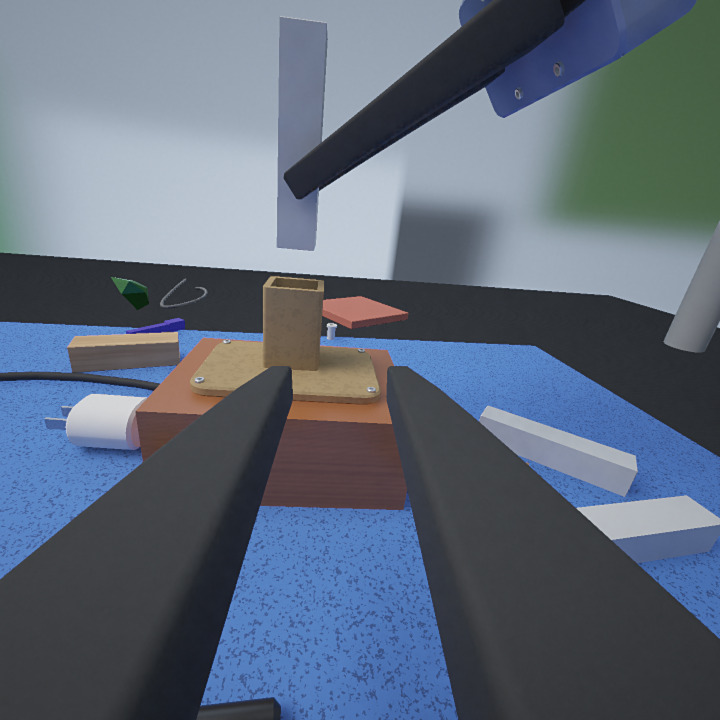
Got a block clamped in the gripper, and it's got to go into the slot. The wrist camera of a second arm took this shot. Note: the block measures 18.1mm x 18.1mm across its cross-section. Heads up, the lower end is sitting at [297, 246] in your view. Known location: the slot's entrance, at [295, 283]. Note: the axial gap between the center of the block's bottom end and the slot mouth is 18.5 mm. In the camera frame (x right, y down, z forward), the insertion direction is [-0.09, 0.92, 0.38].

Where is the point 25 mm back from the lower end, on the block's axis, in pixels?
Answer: [299, 192]

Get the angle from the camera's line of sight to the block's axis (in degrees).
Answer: 80

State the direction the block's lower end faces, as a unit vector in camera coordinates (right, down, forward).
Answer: [-0.10, 0.90, 0.43]

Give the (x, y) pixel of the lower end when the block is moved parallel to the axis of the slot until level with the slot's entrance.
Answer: [295, 283]

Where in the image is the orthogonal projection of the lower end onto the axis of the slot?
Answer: [297, 246]

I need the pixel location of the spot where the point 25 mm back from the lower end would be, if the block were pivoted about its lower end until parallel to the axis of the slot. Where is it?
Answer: [299, 192]

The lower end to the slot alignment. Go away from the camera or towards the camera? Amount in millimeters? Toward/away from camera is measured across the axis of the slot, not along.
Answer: Hard to tell from this view: probably between 8.0 mm towards and 3.0 mm away. A closer look or another angle would help.

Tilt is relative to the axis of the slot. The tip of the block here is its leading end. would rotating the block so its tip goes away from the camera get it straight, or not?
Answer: no

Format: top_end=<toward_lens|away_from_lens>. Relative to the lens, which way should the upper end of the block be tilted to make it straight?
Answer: top_end=away_from_lens

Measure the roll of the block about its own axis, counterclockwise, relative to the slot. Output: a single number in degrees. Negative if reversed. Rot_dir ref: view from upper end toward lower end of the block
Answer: -1

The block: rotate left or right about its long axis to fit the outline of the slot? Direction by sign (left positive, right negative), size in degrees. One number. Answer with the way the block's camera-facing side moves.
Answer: -1
